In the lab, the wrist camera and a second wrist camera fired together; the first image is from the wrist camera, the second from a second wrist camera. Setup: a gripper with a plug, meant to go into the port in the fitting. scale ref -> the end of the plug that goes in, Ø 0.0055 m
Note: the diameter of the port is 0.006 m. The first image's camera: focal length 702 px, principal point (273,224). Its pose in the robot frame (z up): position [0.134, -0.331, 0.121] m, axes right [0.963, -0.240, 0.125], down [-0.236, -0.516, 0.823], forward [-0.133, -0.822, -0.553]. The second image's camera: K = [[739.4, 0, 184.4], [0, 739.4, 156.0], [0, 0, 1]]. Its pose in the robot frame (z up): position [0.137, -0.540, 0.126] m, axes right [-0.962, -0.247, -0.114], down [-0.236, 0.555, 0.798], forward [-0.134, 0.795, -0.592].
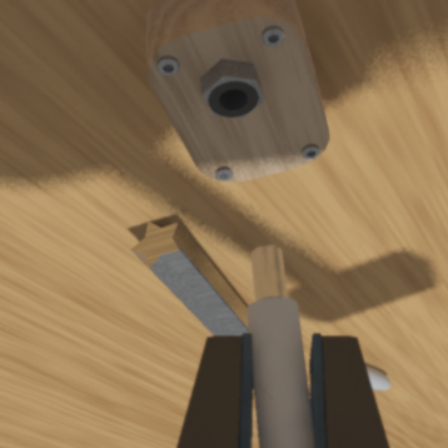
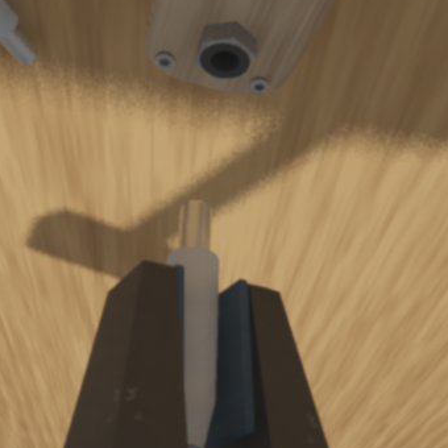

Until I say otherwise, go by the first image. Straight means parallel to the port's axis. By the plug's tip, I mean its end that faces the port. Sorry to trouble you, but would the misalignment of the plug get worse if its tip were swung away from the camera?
No
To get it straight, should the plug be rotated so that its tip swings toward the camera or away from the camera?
Away from the camera
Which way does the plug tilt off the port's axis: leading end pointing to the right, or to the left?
Right
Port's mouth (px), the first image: (233,99)
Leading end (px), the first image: (265,249)
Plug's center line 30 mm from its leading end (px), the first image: (284,422)
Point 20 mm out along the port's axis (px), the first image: (243,177)
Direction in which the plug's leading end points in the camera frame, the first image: [-0.10, -0.87, 0.49]
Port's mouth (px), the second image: (224,61)
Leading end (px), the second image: (196,206)
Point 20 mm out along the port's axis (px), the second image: (216,137)
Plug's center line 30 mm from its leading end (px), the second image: (187,370)
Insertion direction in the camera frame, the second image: [0.11, -0.80, 0.59]
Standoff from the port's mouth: 36.3 mm
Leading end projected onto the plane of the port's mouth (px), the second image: (215,57)
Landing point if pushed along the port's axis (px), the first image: (244,98)
